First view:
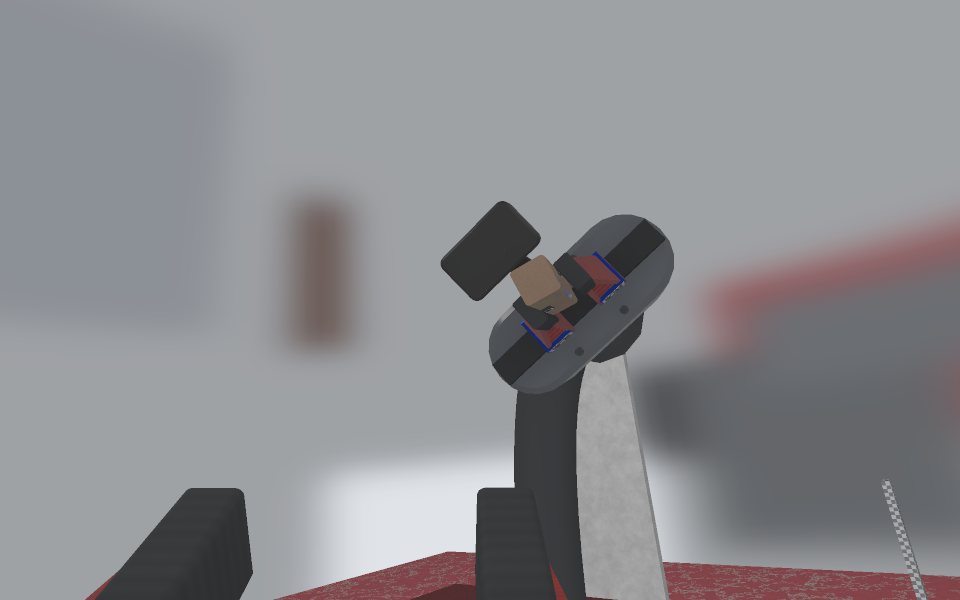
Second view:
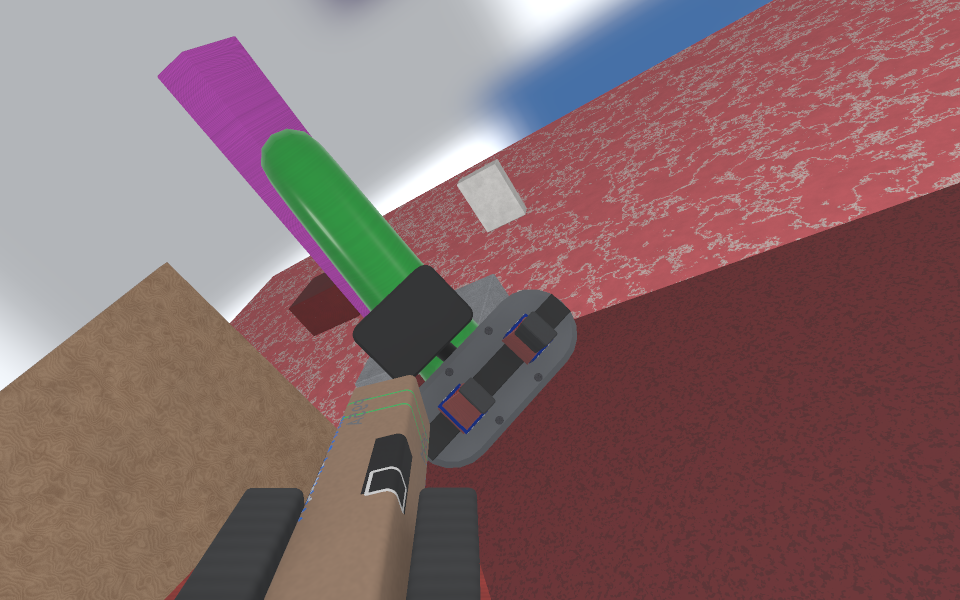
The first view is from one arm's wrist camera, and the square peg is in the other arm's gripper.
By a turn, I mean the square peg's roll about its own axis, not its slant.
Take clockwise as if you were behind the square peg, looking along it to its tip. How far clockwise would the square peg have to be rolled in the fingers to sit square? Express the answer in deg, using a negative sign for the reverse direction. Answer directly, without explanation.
15
